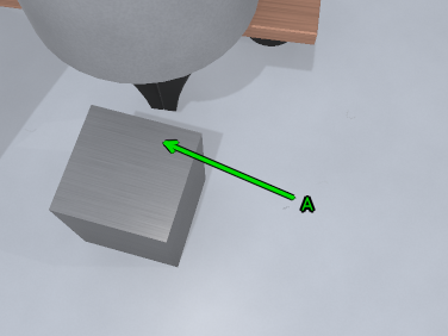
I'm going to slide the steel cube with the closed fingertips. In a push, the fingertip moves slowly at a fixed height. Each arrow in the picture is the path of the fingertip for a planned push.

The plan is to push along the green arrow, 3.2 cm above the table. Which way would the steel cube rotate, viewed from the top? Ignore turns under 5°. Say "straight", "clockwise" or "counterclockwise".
counterclockwise
